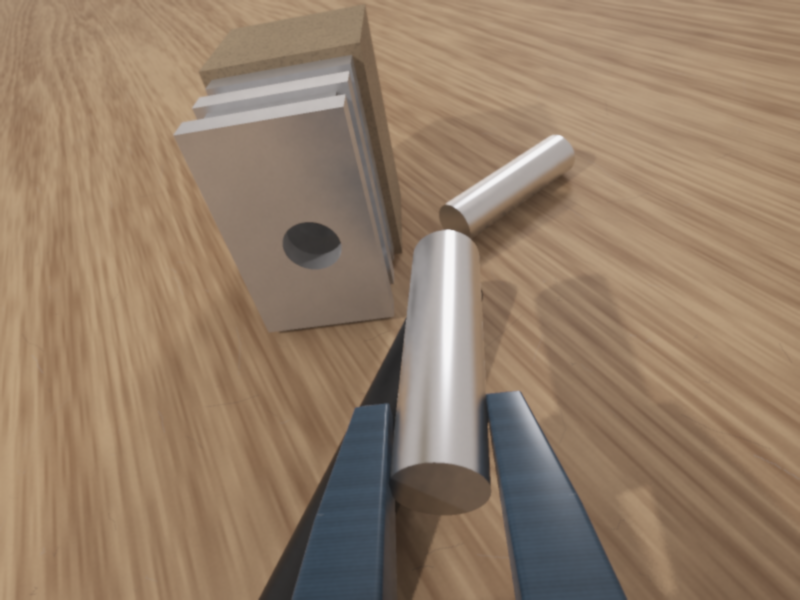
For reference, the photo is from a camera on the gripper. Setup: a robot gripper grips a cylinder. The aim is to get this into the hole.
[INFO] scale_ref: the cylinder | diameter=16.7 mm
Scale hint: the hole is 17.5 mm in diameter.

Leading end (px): (446, 258)
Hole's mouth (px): (312, 246)
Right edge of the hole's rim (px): (341, 247)
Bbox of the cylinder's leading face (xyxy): [413, 230, 479, 283]
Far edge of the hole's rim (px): (313, 269)
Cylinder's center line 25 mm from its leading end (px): (444, 326)
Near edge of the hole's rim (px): (310, 222)
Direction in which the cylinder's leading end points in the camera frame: [0.08, -0.66, 0.75]
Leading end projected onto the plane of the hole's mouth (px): (440, 213)

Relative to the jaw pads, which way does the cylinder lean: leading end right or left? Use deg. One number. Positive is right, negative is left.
5.3

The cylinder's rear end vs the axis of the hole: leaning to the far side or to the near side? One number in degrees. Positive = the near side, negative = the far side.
0.9

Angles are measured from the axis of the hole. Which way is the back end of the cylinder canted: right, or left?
It's canted left.

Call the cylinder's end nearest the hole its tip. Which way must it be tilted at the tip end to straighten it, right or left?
left

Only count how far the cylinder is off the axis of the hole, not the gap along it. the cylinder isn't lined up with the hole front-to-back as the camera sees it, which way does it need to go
back, away from the camera
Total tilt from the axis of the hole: 5.7°
